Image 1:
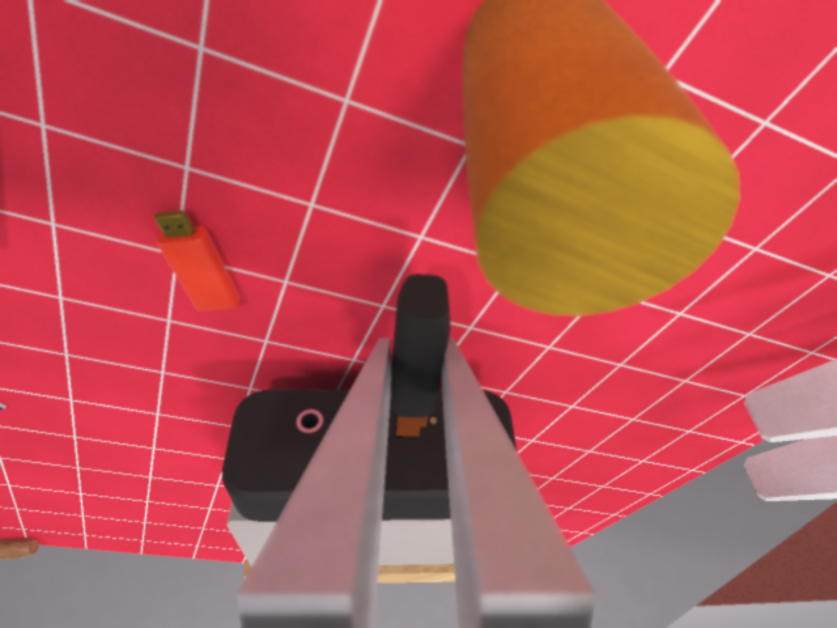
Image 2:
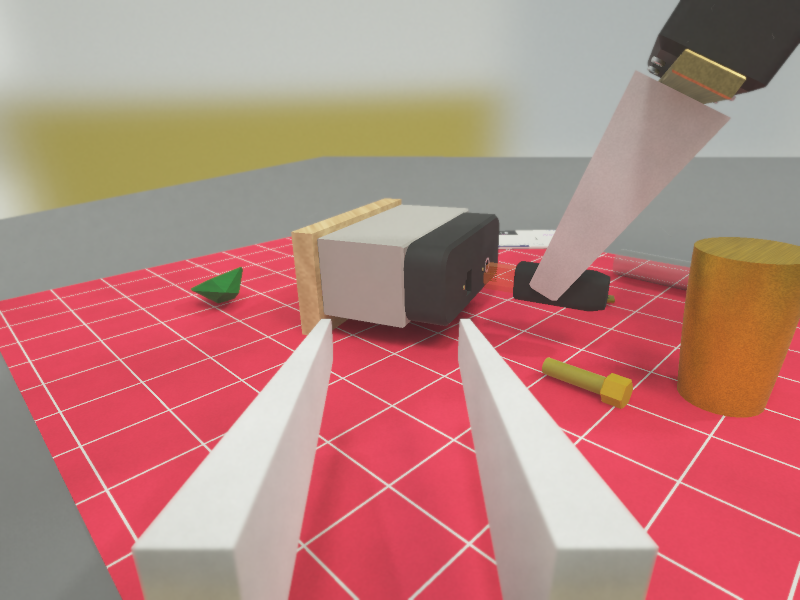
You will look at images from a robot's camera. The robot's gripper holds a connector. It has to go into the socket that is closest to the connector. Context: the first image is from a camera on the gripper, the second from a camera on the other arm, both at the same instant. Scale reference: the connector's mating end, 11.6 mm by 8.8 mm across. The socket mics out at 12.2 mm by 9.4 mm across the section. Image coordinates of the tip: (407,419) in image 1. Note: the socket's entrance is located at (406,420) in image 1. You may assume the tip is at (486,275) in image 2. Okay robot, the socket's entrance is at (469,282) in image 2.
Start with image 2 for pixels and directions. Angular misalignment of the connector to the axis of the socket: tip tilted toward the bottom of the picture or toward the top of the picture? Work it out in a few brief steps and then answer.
Tip at (486,275)
50 mm back along its center line: (595,291)
If it were straight, that would be at (596,287)
The difference has a component of 4.0 px toward the bottom of the picture
At about 2.26 px/mm, that's 4.0 / 2.26 = 1.8 mm
Its rear end leans asin(1.8 / 50) = 2° that way, so its tip points toward the top of the picture
Final answer: up
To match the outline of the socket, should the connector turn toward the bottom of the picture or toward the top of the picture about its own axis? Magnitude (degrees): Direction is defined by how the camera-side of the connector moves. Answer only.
2° down
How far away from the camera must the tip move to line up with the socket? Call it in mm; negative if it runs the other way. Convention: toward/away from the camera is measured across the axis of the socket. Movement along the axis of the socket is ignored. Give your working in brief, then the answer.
Image 2: tip at (486,275), socket at (469,282)
Image 1: tip at (407,419), socket at (406,420)
Let g be the gap along the axis, d the offset away from image 2's camera, and s the offset downward in image 2
s ≈ -4.4 mm
In image 2 it looks 8.0 mm out along the axis: 0.96 g + 0.29 d = 8.0
In image 1 it looks 0.3 mm across the axis (right is positive): -0.96 d + 0.27 s = 0.3
Solving: g = 8.8 mm, d = -1.6 mm
Final answer: 1.6
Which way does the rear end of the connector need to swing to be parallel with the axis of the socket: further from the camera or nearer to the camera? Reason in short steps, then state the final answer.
If it were straight, the connector would be seen about 75° from end-on
It's seen about 73° from end-on
Its rear end leans 75 - 73 = 2° nearer to the camera, so its tip points further from the camera
Final answer: further
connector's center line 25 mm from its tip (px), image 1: (414,371)
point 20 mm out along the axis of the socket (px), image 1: (408,386)
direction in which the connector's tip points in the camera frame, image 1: [-0.09, 0.67, 0.74]
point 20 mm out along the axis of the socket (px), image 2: (509,287)
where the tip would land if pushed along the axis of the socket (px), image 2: (469,273)
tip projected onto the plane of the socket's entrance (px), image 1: (406,433)
